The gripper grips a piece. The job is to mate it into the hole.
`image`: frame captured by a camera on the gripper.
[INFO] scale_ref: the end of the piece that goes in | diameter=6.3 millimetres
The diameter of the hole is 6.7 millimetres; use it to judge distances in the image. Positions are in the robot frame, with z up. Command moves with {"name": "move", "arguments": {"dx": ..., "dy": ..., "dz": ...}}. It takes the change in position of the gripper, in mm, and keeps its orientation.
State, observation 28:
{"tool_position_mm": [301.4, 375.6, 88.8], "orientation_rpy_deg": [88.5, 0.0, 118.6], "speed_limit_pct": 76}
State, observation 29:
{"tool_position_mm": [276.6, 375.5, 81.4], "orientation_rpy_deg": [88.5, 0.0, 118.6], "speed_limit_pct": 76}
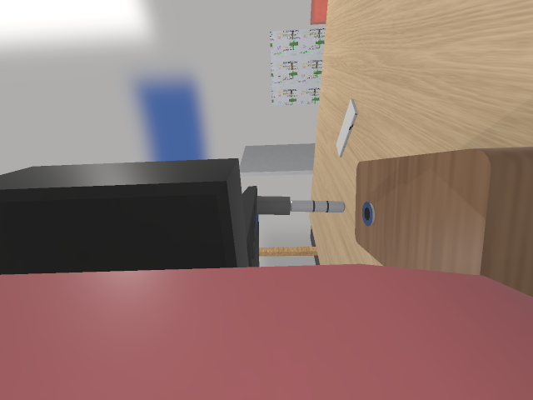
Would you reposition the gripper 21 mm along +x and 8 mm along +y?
{"name": "move", "arguments": {"dx": 21.0, "dy": 8.0, "dz": 0.0}}
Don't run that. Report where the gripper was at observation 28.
[301.4, 375.6, 88.8]
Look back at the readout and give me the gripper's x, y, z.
[276.6, 375.5, 81.4]
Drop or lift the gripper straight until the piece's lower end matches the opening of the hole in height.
{"name": "move", "arguments": {"dx": 0.0, "dy": 0.0, "dz": -8.9}}
